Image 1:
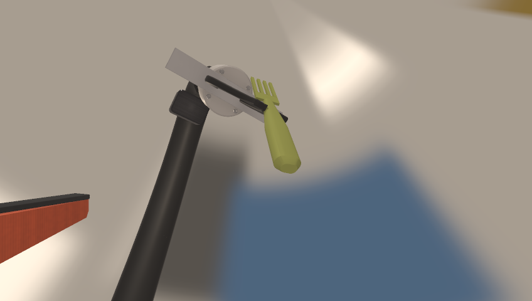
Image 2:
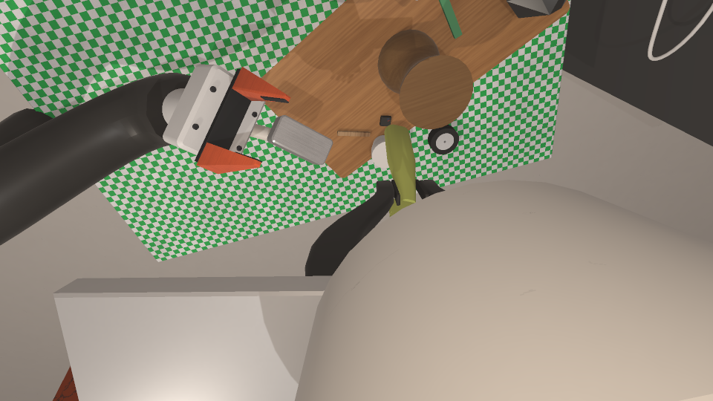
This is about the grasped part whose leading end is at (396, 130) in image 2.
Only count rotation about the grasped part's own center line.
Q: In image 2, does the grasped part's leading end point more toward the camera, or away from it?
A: away
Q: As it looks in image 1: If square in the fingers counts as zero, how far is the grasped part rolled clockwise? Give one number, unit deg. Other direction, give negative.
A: -16
